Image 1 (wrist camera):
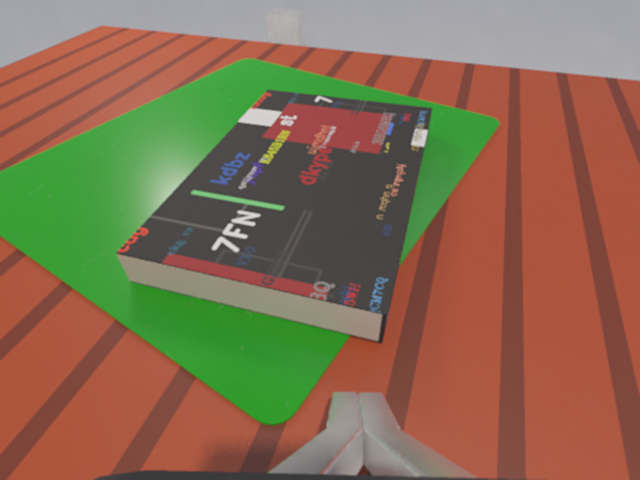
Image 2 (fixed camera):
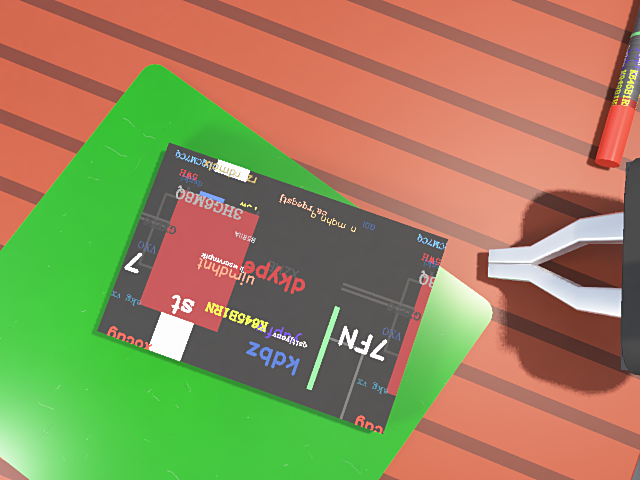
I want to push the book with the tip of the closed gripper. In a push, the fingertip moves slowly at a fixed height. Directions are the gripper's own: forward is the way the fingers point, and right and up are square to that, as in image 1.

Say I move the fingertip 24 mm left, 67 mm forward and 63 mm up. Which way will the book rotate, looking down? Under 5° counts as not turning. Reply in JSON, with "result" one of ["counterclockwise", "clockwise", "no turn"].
{"result": "no turn"}
